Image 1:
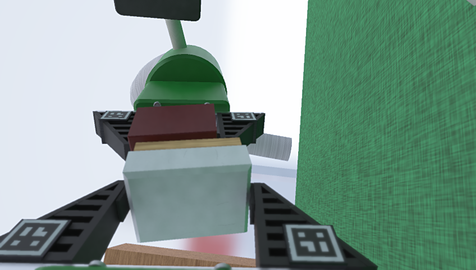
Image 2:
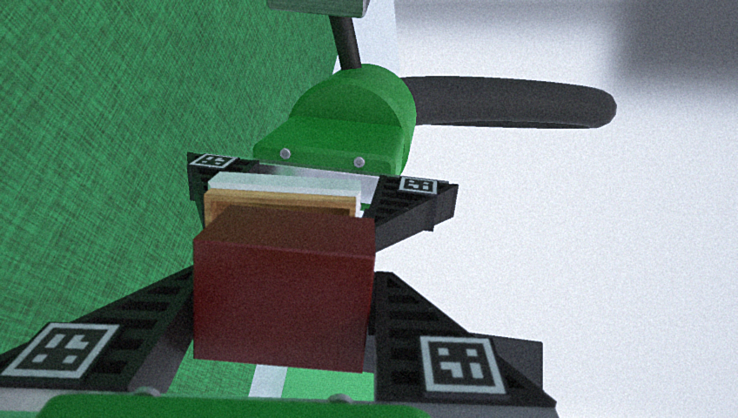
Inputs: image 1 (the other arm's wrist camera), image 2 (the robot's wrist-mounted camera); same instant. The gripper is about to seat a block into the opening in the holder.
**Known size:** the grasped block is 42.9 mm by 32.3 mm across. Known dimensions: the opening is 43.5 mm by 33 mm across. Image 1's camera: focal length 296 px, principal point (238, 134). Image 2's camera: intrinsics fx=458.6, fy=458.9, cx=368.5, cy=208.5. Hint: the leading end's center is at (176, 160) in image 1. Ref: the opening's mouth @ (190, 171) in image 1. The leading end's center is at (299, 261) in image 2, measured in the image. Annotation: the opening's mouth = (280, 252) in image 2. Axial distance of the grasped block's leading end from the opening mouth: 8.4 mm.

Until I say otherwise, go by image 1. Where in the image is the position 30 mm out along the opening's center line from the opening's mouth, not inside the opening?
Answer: (190, 139)
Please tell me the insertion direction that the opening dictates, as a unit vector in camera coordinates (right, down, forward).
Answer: [0.15, 0.51, -0.85]
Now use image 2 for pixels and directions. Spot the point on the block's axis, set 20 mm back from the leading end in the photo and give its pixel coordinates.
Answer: (288, 290)
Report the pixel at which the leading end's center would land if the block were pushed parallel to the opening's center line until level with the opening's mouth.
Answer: (302, 250)
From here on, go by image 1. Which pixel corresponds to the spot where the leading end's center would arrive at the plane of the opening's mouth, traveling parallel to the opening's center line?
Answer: (176, 170)
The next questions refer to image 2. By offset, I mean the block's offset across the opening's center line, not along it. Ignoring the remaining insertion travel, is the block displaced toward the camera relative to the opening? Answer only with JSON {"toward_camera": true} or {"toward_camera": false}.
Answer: {"toward_camera": true}
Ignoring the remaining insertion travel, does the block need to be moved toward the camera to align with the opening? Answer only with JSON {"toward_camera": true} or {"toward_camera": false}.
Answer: {"toward_camera": false}
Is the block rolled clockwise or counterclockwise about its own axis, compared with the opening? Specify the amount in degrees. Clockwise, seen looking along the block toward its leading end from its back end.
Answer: 2° clockwise
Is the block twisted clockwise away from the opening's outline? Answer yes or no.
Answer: Yes
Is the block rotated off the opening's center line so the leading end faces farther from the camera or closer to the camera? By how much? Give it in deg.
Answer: 1° farther
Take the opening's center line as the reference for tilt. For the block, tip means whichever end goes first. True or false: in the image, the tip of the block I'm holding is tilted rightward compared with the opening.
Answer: True
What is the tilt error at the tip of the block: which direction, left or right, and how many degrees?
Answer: Right, 2°
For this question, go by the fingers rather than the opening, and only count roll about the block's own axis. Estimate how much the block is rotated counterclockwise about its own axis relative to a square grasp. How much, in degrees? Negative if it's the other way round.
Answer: -4
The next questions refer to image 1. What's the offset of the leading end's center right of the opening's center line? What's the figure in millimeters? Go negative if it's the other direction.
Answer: -7.2
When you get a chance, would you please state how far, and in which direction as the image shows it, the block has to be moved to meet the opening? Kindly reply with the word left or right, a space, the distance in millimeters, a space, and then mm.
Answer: right 7.2 mm
